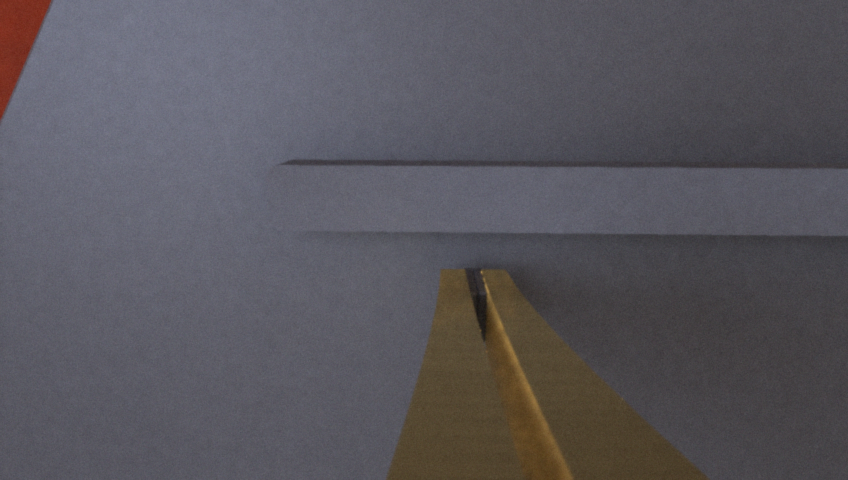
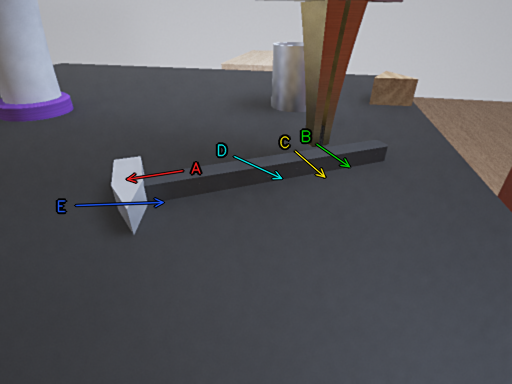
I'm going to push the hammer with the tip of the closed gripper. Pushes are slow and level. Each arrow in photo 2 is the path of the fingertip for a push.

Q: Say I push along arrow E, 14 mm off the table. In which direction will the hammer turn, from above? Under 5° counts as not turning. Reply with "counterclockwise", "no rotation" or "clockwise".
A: counterclockwise
